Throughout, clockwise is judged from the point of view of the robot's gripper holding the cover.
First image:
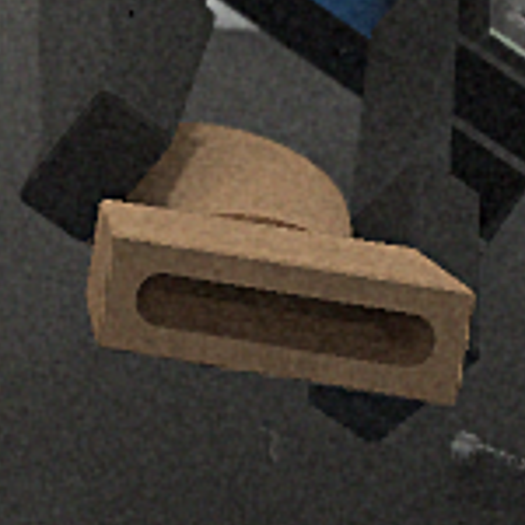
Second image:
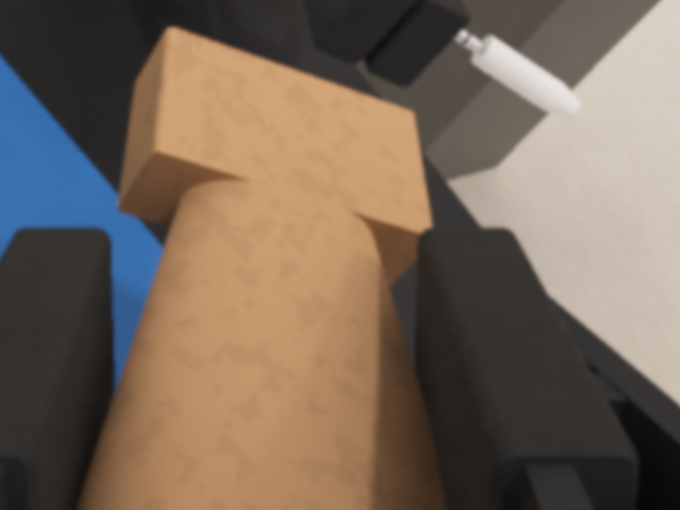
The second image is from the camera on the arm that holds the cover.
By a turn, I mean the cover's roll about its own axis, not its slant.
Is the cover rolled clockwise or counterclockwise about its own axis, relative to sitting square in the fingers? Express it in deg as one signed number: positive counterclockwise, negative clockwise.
-26

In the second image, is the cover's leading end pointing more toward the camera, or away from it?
away
